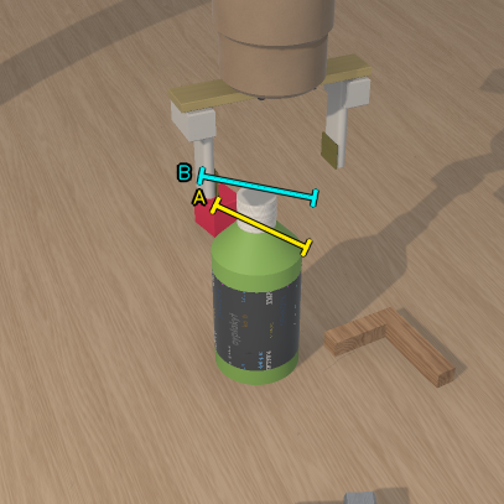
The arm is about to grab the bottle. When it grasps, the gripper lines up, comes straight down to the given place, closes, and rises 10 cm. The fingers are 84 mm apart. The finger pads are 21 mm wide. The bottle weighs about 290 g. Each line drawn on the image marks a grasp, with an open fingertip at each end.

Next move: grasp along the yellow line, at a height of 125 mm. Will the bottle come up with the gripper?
Yes.
